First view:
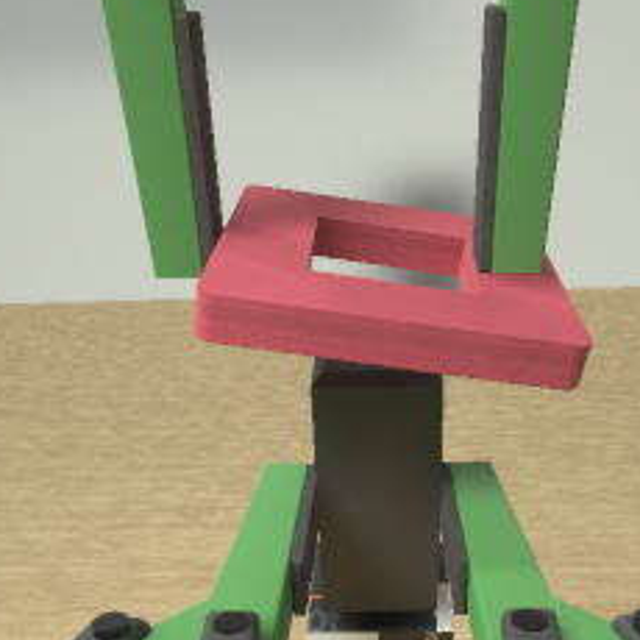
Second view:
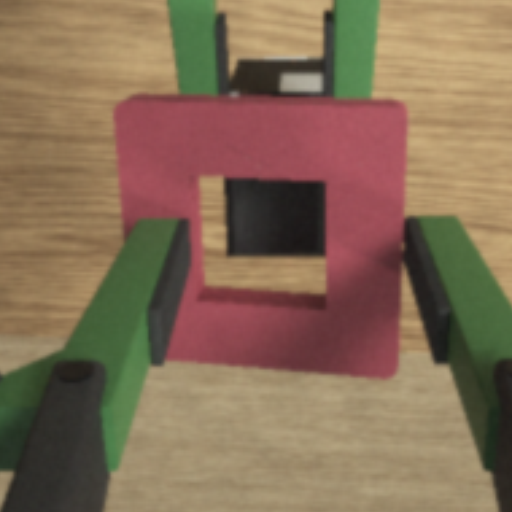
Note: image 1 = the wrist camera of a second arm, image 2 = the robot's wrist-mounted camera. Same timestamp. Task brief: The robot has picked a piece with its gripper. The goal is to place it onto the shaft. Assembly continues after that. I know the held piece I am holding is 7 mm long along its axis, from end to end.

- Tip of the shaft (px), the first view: (376, 348)
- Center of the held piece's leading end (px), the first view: (386, 293)
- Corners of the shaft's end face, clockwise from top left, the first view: (327, 329), (425, 328), (431, 369), (322, 371)
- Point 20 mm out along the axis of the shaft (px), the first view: (375, 237)
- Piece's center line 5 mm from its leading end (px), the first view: (391, 266)
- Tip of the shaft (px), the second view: (275, 214)
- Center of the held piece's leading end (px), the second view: (265, 230)
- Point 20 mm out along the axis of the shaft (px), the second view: (273, 252)
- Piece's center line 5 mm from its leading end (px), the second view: (260, 239)
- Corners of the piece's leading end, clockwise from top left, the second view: (125, 92), (408, 99), (399, 361), (144, 340)
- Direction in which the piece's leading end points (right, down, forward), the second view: [0.19, -0.31, 0.93]
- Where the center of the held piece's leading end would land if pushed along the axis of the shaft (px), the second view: (267, 211)
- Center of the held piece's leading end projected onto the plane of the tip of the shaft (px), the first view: (387, 349)
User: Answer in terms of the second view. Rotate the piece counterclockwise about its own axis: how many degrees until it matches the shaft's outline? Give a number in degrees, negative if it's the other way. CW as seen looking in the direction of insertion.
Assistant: 0
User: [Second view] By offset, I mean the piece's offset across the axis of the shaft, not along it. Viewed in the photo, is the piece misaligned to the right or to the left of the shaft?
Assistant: Left
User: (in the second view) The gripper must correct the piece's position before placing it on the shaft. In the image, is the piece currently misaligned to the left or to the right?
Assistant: To the left
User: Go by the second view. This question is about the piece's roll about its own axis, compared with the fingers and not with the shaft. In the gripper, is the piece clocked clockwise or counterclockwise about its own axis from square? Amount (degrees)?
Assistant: 0°
